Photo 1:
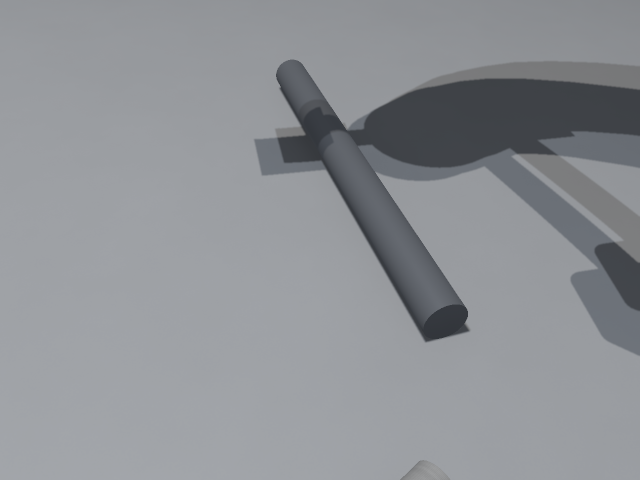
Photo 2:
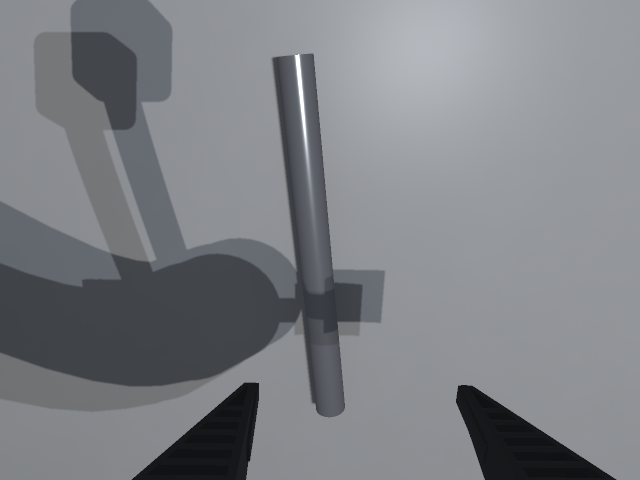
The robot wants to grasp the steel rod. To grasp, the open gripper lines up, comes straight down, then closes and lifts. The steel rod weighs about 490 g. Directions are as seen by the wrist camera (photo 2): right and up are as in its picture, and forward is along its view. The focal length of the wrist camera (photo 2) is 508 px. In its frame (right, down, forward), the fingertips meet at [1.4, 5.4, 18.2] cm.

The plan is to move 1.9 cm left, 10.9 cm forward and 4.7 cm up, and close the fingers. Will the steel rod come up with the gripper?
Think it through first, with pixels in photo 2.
Open fingertips: [247, 251] and [371, 253]
Their height above the table: 1.6 cm
Way in: clear.
The fingers overlap it by 0.3 cm from their tips.
They meet a corner or a slope.
That's too steep for friction to hold.
Answer: No
